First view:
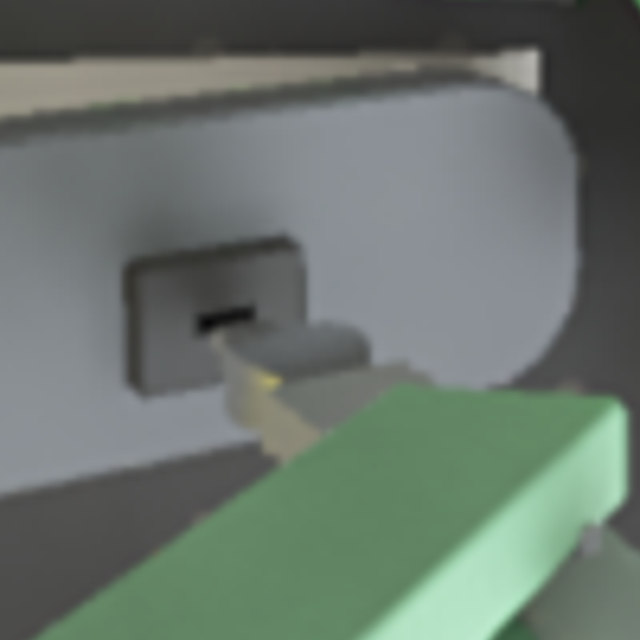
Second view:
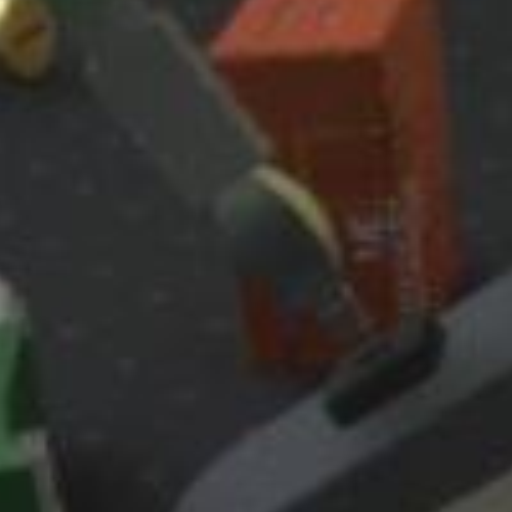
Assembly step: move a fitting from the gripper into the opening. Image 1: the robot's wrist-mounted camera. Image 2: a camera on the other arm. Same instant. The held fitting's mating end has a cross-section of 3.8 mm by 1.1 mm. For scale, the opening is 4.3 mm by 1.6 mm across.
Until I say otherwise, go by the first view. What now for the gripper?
It's lined up and straight, so guide it straight in.
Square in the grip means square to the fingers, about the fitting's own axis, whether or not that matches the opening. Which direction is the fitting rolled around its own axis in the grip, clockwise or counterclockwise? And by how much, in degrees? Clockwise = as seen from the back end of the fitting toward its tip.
Hard to tell from this view: somewhere between 17 degrees clockwise and 12 degrees counterclockwise. I'd look again from closer, or from another side.
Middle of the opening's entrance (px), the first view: (224, 321)
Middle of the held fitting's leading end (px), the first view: (236, 329)
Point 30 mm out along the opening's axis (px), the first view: (382, 438)
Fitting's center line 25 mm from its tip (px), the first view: (367, 427)
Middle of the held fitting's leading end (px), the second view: (357, 334)
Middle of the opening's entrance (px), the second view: (373, 354)
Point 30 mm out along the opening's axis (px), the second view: (181, 113)
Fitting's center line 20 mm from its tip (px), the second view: (230, 175)
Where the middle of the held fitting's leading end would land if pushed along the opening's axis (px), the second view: (373, 354)
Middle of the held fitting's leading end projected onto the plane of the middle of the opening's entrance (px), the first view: (224, 321)
